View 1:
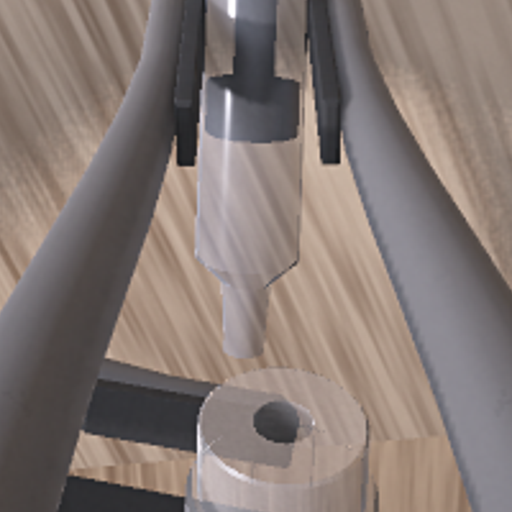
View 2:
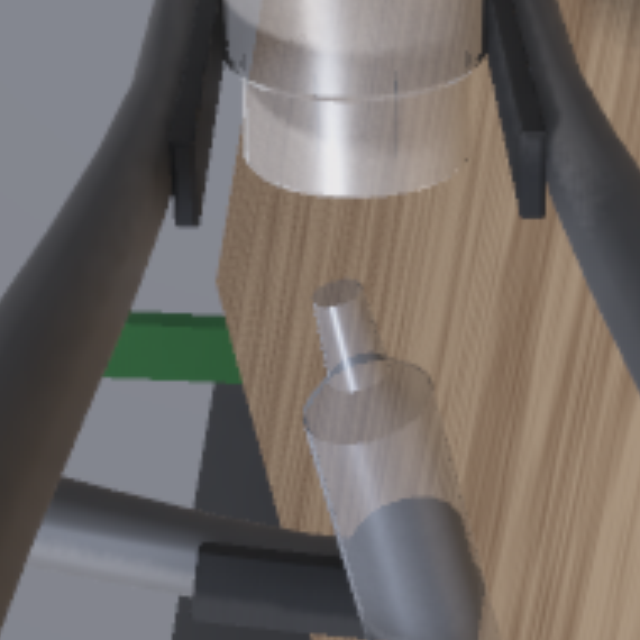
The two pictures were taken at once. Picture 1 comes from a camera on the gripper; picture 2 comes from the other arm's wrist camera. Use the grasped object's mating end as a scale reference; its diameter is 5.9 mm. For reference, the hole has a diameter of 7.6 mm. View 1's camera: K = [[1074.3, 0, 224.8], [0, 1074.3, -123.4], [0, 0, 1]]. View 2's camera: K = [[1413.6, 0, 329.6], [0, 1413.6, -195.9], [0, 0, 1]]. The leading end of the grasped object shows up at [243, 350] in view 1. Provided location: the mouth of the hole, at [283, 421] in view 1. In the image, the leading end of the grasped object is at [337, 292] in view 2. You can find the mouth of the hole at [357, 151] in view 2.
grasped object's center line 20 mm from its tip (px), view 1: [249, 181]
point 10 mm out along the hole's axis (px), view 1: [285, 349]
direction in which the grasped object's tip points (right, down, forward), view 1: [-0.04, 1.00, -0.02]
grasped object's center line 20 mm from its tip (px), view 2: [390, 483]
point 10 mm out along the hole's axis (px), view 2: [360, 251]
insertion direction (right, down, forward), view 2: [-0.03, -0.99, -0.15]
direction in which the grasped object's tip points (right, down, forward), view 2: [-0.25, -0.95, -0.17]
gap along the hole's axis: 11 mm
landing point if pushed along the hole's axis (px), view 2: [333, 174]
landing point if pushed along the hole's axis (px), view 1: [242, 433]
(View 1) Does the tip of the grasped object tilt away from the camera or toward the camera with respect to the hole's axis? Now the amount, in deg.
13 degrees toward
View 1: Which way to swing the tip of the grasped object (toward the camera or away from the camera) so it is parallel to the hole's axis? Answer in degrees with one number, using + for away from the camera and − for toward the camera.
13
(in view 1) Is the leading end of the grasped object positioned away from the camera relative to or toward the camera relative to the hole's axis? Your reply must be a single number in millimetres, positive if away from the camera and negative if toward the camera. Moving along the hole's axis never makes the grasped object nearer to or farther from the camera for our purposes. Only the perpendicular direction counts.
-2
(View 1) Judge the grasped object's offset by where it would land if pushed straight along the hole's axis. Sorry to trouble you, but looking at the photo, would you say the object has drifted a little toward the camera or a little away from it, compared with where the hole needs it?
toward
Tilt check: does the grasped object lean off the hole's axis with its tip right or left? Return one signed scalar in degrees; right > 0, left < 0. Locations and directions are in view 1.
-1
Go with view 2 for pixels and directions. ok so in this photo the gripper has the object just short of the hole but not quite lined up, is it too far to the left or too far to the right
too far to the left
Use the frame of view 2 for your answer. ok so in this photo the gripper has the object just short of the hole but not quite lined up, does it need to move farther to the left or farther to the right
farther to the right
